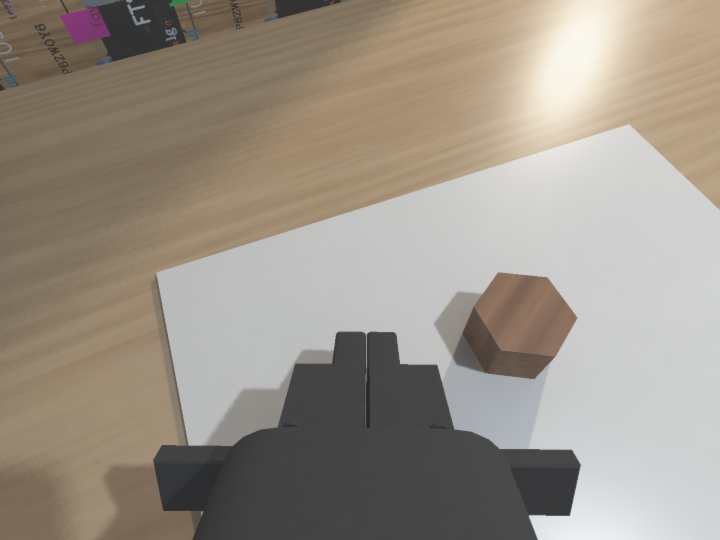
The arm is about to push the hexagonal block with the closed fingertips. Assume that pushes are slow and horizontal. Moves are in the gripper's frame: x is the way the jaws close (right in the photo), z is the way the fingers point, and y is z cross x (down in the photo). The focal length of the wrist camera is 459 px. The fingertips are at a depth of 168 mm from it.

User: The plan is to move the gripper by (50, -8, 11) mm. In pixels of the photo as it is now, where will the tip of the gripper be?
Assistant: (497, 324)

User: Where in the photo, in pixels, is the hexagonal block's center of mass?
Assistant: (516, 325)

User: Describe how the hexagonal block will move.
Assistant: It slides along with almost no turn.
